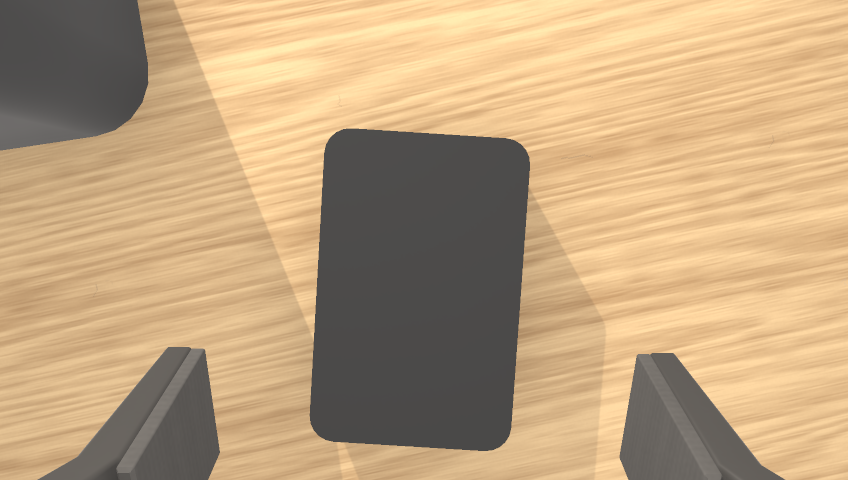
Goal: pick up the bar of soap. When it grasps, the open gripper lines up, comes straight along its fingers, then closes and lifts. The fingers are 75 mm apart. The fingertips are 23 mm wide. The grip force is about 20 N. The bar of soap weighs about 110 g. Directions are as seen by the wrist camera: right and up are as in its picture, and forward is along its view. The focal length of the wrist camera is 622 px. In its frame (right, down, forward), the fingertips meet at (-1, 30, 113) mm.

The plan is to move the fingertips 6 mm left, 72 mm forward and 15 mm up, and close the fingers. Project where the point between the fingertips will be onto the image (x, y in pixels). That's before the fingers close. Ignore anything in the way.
(400, 291)

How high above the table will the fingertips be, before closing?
17 mm

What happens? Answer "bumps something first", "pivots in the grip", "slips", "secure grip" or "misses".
secure grip

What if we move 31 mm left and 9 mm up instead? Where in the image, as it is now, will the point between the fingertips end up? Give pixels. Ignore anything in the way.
(246, 354)

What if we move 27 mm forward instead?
(421, 372)

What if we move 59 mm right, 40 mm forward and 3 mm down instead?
(660, 372)
